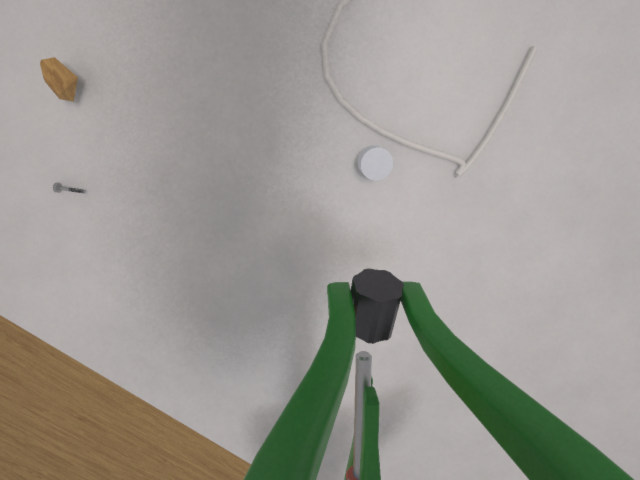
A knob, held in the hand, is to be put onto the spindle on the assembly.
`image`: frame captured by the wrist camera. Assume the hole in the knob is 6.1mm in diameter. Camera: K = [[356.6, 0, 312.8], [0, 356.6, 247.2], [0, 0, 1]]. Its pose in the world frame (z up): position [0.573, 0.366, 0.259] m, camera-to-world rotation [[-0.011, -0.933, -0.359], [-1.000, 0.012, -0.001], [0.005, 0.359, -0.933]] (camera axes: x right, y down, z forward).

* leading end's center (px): (369, 325)
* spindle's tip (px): (363, 354)
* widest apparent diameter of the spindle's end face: 12 px
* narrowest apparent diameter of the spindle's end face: 6 px
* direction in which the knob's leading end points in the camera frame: [-0.06, 0.83, 0.56]
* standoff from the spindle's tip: 11 mm
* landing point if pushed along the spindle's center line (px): (368, 353)

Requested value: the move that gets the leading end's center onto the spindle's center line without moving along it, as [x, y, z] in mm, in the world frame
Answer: [0.0, 1.7, 0.3]

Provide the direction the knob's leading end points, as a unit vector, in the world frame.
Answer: [-0.97, 0.07, -0.22]

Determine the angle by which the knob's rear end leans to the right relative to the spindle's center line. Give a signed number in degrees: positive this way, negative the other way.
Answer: 7

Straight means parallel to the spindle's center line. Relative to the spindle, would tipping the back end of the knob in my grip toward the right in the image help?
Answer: No

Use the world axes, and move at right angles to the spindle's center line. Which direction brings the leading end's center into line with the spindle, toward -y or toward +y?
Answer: +y

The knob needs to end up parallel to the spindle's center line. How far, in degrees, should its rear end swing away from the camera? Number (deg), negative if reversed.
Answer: 18

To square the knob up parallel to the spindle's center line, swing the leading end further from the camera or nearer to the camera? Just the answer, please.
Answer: nearer

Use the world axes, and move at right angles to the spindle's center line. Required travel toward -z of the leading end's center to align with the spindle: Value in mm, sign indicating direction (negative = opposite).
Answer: 0
